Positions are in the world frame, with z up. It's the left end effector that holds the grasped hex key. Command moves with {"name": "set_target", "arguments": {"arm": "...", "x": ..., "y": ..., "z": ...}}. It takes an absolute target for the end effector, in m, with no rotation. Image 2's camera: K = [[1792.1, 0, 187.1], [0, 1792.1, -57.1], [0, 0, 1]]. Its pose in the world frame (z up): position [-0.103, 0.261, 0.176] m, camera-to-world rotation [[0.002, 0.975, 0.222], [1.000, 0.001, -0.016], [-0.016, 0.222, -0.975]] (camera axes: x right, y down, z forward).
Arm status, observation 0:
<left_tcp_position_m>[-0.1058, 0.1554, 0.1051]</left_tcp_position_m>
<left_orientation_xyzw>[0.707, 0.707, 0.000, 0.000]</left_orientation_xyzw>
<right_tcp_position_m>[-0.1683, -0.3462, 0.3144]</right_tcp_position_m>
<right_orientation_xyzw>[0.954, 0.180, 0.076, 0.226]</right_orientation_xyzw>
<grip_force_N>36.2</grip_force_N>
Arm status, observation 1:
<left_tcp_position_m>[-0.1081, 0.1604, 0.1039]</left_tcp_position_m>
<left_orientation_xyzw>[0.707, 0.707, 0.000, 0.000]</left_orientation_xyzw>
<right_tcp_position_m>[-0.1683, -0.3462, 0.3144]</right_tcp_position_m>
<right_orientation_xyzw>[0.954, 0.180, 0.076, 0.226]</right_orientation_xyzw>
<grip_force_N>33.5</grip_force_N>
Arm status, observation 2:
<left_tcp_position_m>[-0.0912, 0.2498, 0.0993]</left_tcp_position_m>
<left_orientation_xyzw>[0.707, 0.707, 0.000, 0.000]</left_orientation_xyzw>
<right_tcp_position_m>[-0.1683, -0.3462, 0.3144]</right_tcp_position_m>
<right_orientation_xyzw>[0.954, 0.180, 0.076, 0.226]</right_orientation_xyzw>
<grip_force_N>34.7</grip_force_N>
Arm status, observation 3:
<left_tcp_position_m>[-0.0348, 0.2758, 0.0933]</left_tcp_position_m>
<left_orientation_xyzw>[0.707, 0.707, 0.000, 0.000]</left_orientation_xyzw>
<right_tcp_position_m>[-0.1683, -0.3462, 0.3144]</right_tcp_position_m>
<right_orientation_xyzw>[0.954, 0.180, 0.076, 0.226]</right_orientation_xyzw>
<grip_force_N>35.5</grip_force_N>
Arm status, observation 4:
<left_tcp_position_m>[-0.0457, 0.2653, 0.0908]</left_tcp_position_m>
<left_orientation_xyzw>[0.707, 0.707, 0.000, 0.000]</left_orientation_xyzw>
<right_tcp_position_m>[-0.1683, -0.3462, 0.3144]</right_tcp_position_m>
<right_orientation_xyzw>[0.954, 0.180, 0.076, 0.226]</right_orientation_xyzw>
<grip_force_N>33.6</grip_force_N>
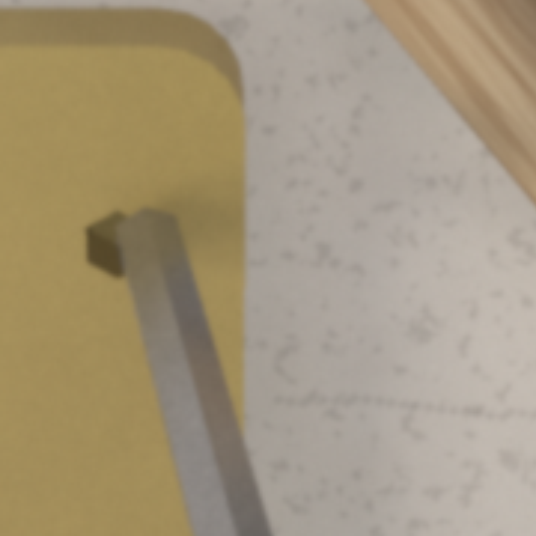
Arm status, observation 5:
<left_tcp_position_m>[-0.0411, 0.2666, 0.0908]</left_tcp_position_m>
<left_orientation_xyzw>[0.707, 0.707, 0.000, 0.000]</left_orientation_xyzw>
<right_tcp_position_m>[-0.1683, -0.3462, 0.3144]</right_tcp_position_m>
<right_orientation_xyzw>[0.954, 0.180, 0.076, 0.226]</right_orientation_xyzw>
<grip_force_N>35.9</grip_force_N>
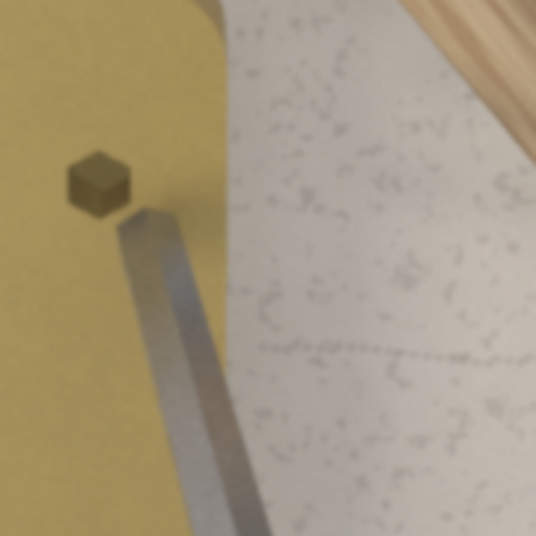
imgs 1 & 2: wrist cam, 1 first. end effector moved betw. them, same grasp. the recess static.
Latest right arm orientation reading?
[0.954, 0.180, 0.076, 0.226]
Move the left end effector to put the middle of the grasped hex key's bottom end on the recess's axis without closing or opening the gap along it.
{"name": "set_target", "arguments": {"arm": "left", "x": -0.0442, "y": 0.2632, "z": 0.0908}}
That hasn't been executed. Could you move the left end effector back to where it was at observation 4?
{"name": "set_target", "arguments": {"arm": "left", "x": -0.0457, "y": 0.2653, "z": 0.0908}}
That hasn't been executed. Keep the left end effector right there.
{"name": "set_target", "arguments": {"arm": "left", "x": -0.0411, "y": 0.2666, "z": 0.0908}}
